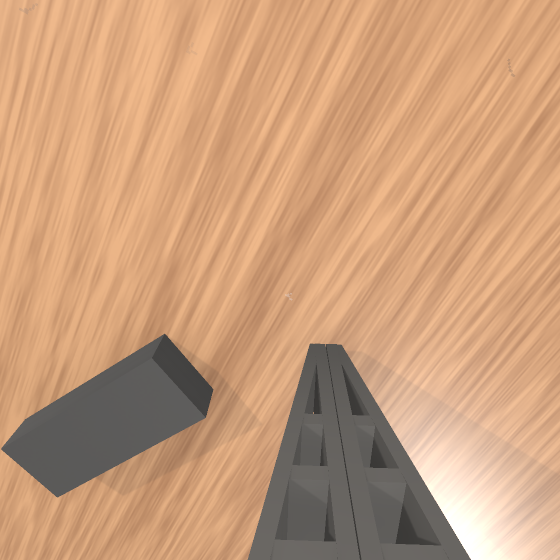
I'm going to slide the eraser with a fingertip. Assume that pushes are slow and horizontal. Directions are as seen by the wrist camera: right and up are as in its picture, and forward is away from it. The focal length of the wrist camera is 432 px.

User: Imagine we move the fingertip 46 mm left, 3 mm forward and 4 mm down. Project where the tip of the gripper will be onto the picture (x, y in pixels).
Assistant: (147, 377)

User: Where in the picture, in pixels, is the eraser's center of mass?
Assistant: (109, 418)

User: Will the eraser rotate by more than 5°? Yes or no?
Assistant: Yes
